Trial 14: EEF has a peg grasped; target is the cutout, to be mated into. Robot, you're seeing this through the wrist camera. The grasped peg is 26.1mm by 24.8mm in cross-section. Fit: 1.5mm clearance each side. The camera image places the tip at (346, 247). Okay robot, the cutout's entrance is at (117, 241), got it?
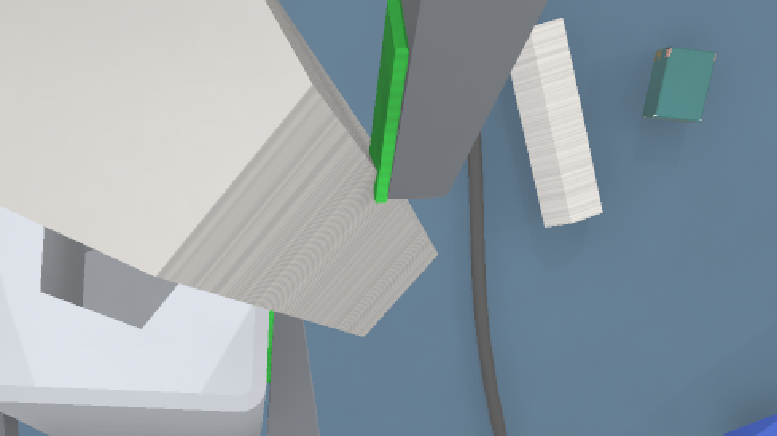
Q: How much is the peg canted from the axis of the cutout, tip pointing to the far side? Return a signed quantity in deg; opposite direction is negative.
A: 7
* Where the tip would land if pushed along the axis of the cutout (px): (335, 280)

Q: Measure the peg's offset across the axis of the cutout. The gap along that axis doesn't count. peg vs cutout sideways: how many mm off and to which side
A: 36.3 mm, right
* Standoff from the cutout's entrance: 19.6 mm

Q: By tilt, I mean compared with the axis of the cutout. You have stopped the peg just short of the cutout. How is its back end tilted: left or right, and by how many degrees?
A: Left, 17°

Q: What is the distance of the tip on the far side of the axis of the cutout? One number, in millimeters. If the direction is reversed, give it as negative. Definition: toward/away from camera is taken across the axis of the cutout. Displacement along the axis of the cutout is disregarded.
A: -9.7

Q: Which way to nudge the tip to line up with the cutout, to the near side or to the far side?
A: Far side

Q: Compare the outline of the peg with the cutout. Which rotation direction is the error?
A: Clockwise

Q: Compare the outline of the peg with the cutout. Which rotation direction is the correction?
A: Counterclockwise
